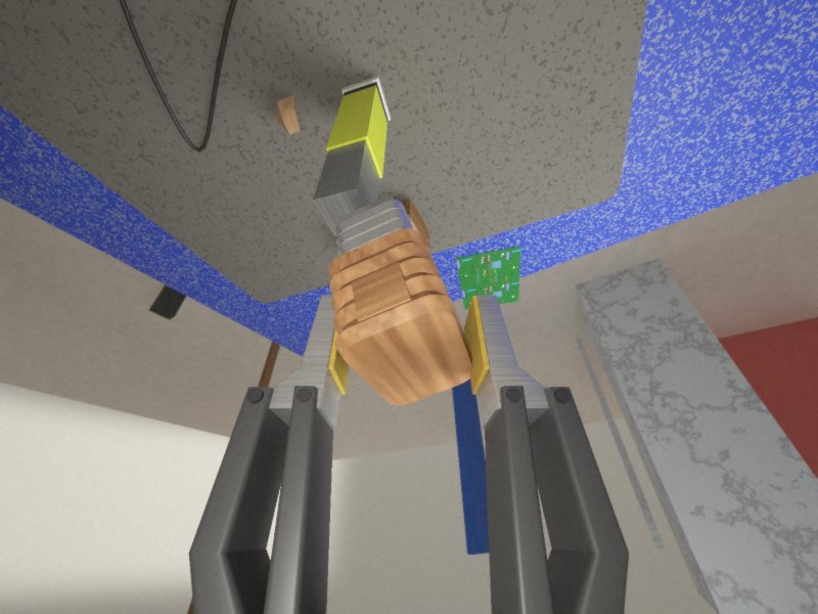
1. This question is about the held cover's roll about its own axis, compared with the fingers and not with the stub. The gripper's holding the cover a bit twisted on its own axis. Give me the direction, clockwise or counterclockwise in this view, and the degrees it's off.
Counterclockwise, 19°
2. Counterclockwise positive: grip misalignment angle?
+19°
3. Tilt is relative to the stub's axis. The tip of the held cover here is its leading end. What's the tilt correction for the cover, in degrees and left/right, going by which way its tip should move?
12° right
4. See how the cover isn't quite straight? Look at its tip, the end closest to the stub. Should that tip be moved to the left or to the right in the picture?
Right
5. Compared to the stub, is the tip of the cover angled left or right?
Left.
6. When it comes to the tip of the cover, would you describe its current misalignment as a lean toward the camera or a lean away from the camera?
Away
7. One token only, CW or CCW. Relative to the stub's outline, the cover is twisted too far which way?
CCW
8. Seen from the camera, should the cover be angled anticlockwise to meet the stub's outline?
No
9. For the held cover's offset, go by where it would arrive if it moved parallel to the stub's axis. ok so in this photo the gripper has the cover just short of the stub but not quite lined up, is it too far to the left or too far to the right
too far to the right
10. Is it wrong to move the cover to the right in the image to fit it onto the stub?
Yes
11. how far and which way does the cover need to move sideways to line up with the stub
18.1 mm left
